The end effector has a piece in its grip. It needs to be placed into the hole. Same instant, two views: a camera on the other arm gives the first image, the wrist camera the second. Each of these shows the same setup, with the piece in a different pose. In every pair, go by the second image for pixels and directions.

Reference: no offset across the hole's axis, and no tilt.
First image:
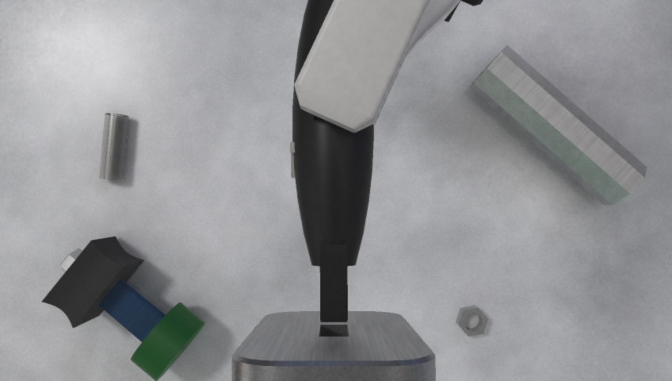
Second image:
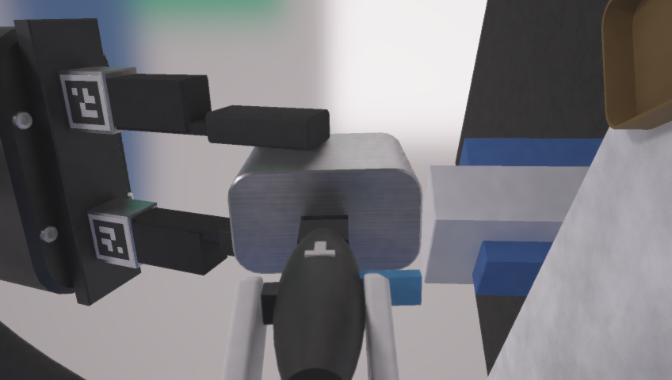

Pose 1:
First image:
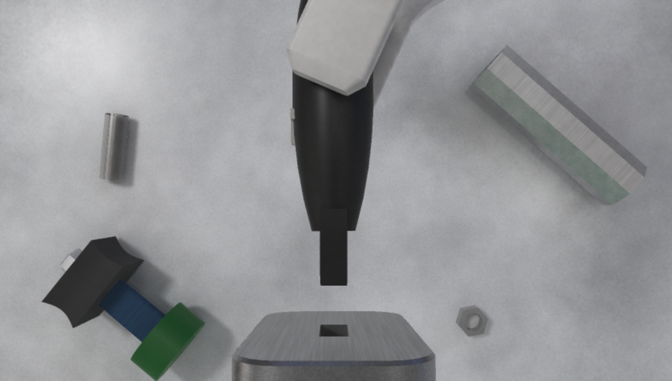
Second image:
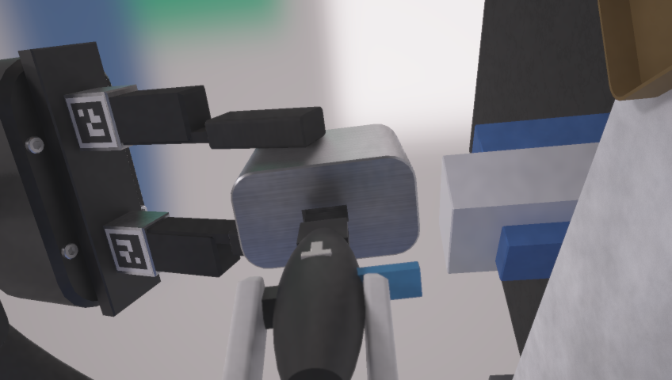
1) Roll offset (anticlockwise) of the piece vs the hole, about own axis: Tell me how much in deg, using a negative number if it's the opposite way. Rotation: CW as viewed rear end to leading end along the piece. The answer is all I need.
0
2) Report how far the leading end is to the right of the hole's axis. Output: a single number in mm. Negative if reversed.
0.0
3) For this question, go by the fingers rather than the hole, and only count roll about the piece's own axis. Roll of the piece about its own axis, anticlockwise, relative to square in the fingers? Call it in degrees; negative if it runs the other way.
6
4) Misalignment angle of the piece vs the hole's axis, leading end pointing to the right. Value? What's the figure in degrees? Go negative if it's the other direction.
0
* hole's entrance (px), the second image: [325, 215]
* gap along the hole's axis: 6.6 mm

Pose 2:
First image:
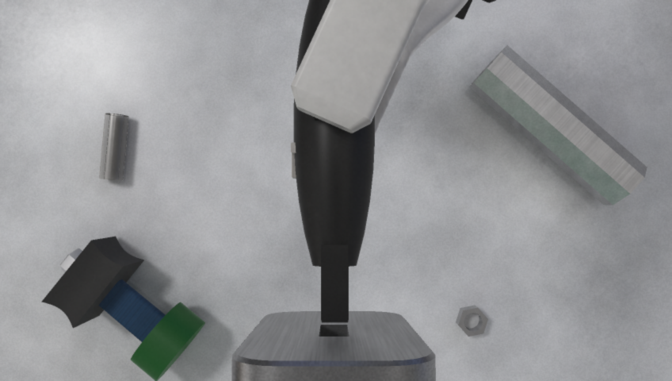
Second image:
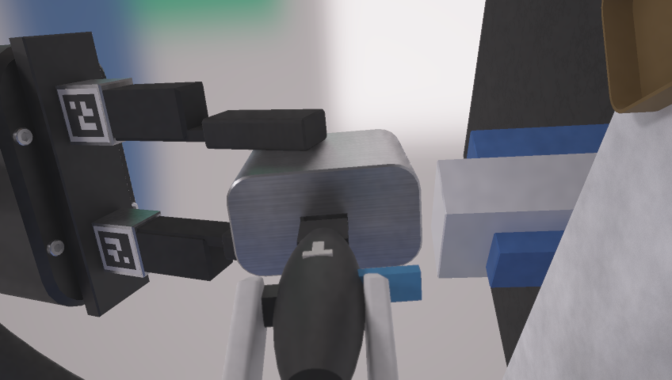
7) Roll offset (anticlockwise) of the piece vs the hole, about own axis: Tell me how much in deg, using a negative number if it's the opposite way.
0
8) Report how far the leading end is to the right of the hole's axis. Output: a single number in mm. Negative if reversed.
0.1
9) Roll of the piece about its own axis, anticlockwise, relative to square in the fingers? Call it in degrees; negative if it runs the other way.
3
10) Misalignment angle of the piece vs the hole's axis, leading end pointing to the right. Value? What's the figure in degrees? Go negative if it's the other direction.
0
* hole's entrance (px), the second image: [324, 223]
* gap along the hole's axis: 1.8 mm

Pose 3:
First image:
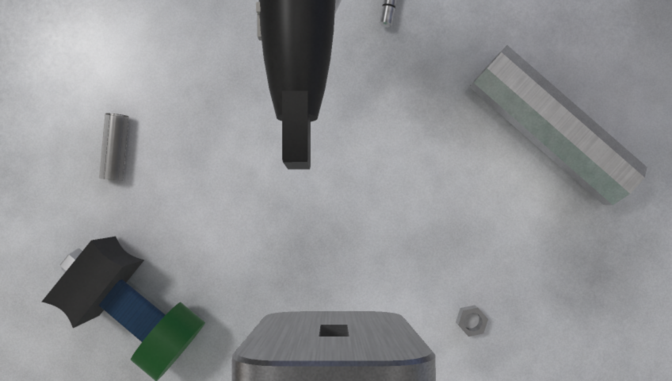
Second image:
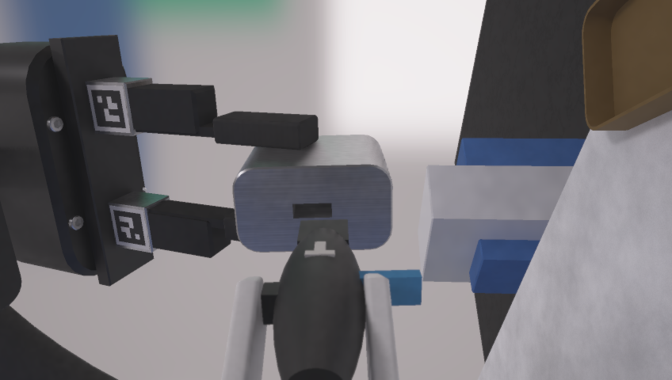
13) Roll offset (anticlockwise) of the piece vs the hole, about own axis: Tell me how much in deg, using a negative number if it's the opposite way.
0
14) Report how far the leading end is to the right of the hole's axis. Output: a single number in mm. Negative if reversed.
3.1
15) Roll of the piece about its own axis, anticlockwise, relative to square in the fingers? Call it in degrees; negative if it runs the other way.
0
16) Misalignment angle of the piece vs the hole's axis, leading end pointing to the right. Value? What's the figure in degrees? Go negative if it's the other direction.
0
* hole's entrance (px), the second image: [312, 210]
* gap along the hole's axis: 23.8 mm

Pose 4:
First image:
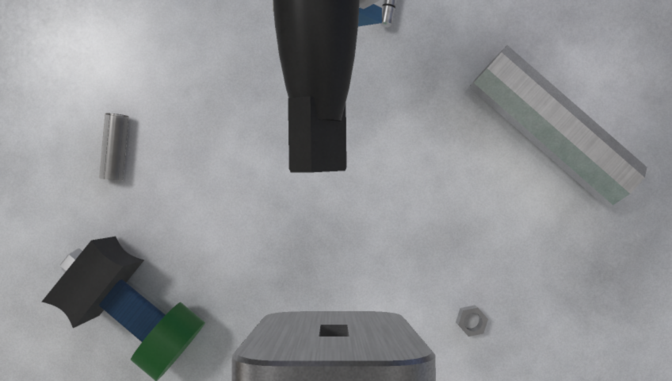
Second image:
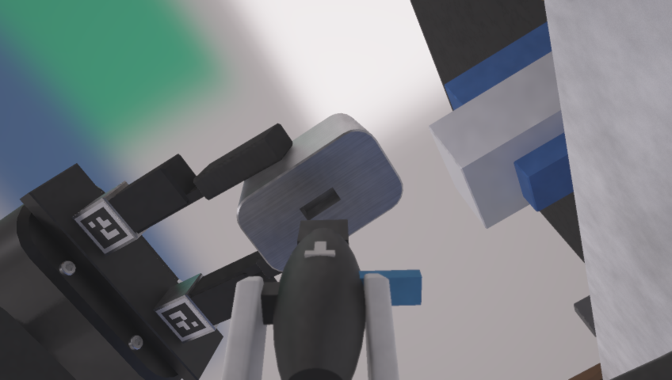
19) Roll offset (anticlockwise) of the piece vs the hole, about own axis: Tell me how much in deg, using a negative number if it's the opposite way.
-31
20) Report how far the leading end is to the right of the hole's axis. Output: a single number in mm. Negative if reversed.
-0.5
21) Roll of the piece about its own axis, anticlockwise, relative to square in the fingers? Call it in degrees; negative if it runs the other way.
0
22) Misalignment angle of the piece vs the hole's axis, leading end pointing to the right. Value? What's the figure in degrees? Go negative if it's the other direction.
7
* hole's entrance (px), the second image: [320, 204]
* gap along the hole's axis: 22.5 mm
